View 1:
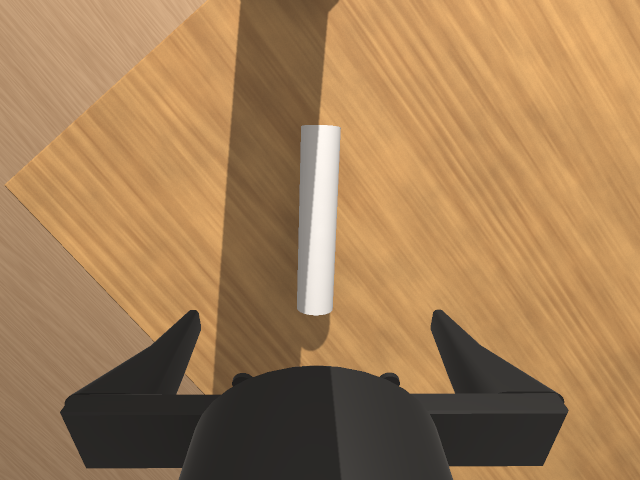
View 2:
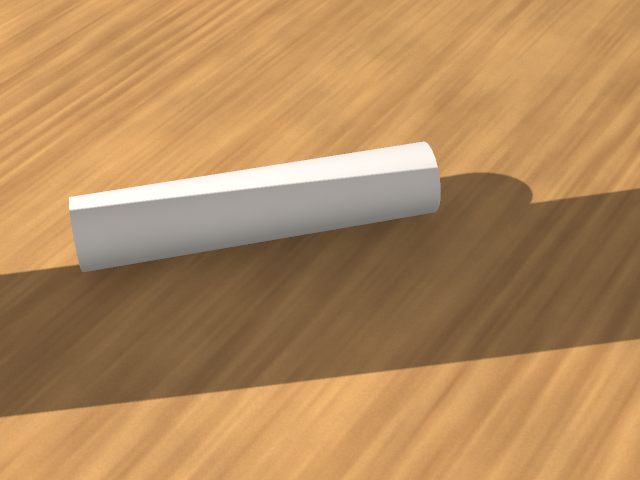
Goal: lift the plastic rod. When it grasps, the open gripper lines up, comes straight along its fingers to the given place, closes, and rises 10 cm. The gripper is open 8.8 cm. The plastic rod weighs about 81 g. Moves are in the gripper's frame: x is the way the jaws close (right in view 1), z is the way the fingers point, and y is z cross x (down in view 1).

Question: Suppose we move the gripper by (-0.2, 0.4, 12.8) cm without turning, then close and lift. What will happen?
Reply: The fingers miss it, and close on air.

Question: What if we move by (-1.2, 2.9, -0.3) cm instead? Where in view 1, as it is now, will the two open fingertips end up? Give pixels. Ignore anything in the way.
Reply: (178, 381) and (394, 381)

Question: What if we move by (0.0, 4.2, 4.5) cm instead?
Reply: (235, 328) and (396, 328)
